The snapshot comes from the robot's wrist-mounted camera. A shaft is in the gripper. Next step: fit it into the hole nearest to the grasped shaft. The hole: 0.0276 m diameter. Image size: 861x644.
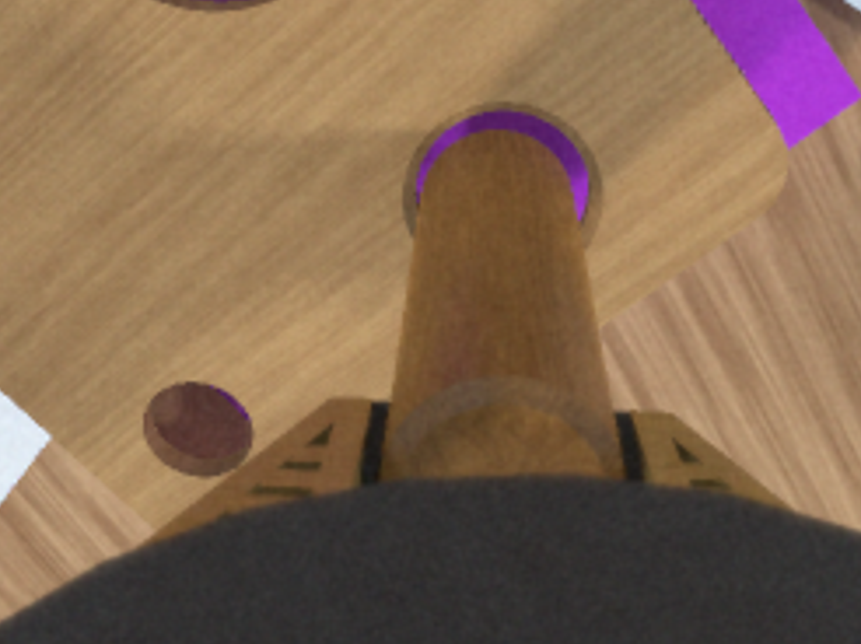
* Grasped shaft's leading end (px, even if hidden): [496, 202]
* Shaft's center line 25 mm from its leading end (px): [497, 254]
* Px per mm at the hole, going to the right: 6.4
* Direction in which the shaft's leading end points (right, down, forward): [0.02, -0.46, 0.89]
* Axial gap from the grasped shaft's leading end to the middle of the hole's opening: 0.0010 m
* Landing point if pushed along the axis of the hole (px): [496, 200]

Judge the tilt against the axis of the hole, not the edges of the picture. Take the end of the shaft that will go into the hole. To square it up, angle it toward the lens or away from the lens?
Toward the lens

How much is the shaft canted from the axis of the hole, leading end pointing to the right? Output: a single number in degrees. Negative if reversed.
-0.4

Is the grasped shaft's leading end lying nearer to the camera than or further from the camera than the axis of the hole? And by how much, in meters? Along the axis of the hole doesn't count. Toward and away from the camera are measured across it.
0.0001 m nearer
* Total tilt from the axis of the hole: 5.0°
